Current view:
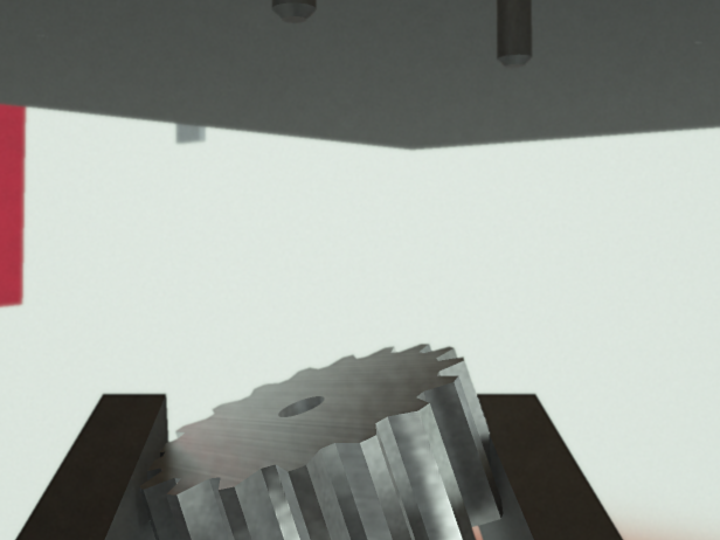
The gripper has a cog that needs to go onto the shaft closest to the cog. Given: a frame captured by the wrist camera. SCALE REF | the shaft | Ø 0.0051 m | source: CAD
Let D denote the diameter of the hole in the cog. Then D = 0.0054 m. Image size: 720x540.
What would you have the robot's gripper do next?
Tilt the cog's rear end 19° left, pivoting on its leading end. Shift the cog 0.9 mm left and 0.7 mm to the near side. Then push it straight on.
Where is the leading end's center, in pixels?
(301, 406)
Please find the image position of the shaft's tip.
(294, 19)
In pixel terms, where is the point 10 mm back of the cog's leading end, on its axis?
(330, 494)
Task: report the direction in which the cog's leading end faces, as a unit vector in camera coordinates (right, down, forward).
[-0.32, -0.95, 0.04]
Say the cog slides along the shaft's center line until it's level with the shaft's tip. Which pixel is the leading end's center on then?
(301, 21)
